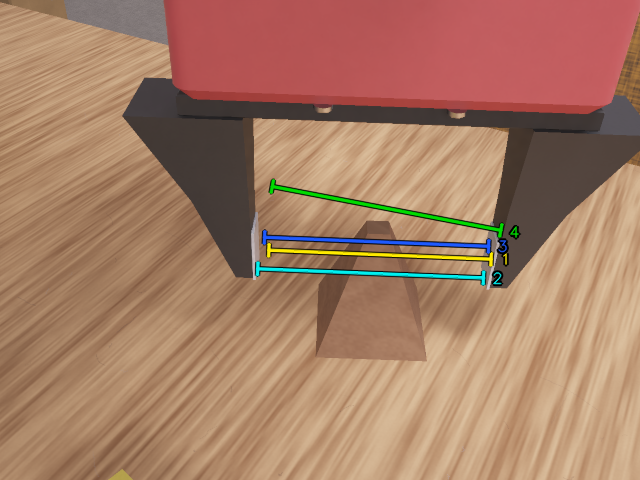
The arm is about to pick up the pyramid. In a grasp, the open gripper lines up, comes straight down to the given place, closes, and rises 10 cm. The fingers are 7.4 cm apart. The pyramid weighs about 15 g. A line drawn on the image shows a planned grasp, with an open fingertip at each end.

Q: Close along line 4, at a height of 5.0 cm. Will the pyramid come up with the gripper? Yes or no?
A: No
